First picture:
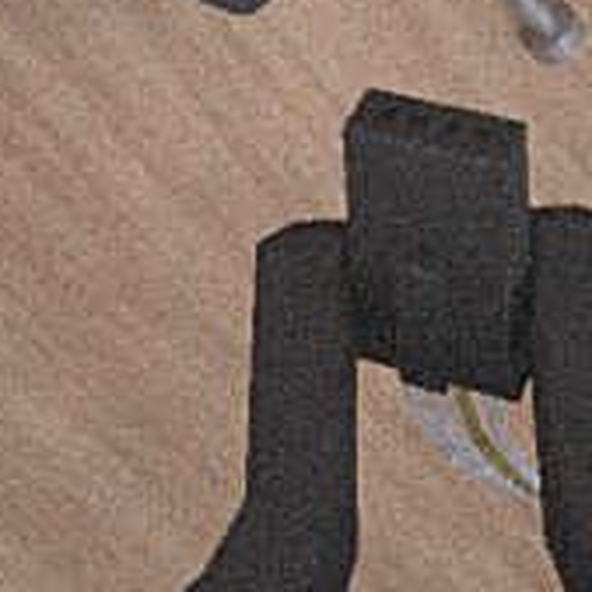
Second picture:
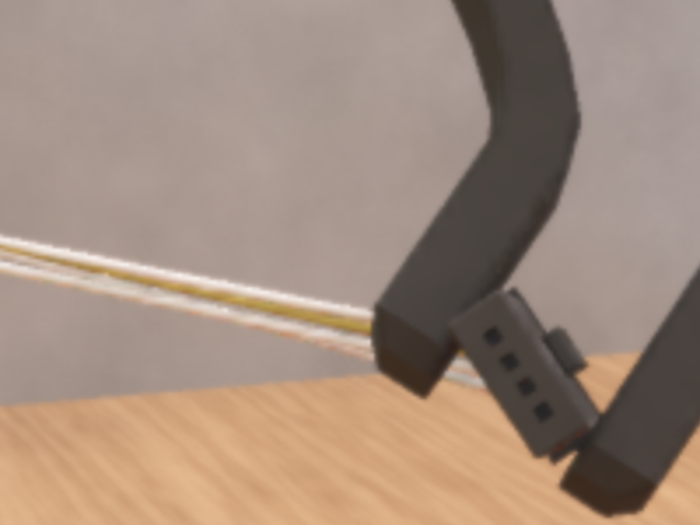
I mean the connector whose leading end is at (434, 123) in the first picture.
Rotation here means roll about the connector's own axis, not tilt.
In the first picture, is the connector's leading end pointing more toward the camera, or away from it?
Toward
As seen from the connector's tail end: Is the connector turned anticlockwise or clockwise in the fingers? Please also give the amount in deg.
23° anticlockwise
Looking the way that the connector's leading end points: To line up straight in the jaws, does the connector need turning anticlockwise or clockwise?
Clockwise
